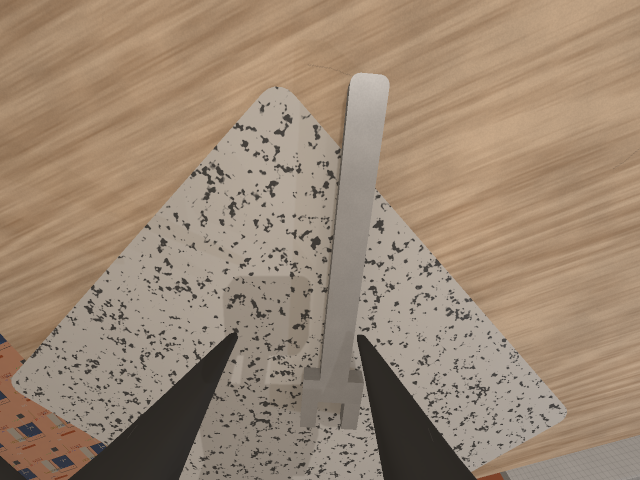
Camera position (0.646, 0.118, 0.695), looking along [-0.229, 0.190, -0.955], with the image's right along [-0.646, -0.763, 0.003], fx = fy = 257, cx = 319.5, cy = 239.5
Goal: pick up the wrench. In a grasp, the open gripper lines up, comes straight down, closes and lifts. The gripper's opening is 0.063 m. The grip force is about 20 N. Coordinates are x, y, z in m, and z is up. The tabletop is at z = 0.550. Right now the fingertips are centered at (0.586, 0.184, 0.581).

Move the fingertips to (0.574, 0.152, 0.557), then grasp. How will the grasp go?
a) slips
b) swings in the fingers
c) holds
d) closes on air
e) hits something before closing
c
